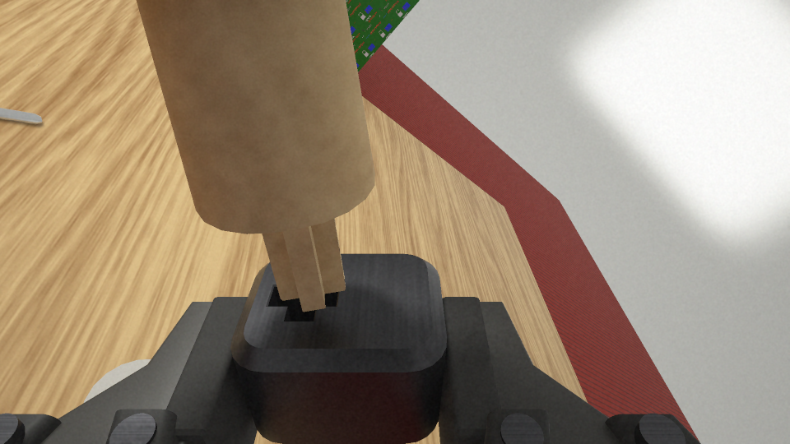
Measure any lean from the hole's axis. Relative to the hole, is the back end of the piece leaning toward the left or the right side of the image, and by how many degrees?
Toward the left side, 3 degrees
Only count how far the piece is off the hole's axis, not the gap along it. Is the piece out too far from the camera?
No
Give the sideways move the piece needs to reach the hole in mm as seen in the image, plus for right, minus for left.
-1.4 mm
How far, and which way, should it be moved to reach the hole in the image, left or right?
1.4 mm left
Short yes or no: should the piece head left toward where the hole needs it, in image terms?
Yes
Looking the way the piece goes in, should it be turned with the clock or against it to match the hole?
With it
